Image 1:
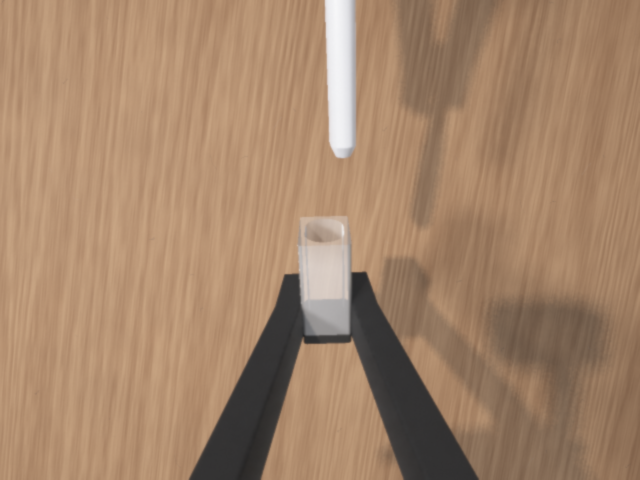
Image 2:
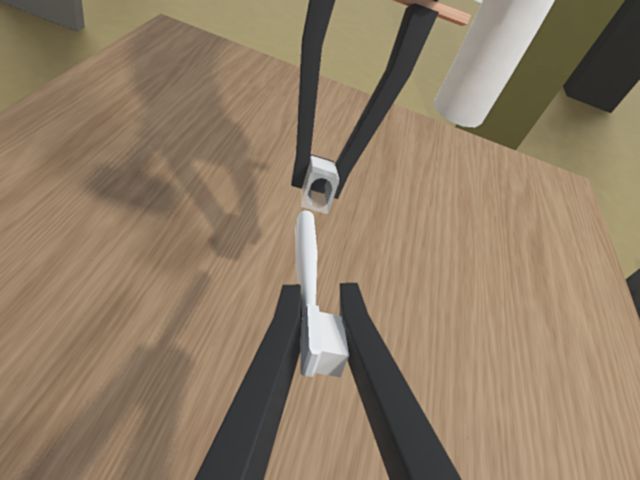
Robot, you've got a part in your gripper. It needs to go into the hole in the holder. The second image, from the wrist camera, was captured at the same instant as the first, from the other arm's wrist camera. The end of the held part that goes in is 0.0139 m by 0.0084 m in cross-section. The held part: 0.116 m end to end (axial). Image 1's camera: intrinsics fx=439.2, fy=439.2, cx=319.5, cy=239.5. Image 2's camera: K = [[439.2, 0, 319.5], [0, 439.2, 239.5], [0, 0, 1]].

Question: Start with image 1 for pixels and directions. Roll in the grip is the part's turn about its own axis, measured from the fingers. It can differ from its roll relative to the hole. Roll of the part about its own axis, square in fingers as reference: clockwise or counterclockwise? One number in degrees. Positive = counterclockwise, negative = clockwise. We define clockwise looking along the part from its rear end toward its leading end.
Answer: -17.0

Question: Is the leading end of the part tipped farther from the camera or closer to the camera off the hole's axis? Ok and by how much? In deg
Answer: 0.0°

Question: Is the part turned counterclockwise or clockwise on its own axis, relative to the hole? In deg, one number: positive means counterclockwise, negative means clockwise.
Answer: 1.9

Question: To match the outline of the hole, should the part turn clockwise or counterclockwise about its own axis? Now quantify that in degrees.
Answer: 1.9° clockwise

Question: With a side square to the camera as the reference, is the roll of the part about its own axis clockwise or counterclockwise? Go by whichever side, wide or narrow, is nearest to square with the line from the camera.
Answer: counterclockwise

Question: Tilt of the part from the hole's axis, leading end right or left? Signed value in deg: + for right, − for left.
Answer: 0.6

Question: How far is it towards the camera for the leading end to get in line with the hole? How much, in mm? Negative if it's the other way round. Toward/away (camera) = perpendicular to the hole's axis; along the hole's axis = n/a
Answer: 9.7

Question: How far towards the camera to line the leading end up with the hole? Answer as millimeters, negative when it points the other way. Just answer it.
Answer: 9.7
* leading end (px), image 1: (342, 154)
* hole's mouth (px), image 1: (324, 229)
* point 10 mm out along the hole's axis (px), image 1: (323, 202)
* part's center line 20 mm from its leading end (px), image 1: (341, 92)
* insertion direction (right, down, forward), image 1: [0.03, 0.89, 0.45]
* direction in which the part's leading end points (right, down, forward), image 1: [0.04, 0.89, 0.45]
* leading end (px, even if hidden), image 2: (304, 219)
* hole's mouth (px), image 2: (319, 193)
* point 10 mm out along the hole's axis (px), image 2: (320, 198)
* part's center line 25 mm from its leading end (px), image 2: (305, 239)
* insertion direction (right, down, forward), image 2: [-0.04, -0.43, 0.90]
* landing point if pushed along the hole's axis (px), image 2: (303, 204)
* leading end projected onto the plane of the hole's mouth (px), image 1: (343, 217)

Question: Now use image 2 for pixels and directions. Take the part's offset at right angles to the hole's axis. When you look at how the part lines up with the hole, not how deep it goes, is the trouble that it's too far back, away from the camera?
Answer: Yes

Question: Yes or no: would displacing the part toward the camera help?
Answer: Yes
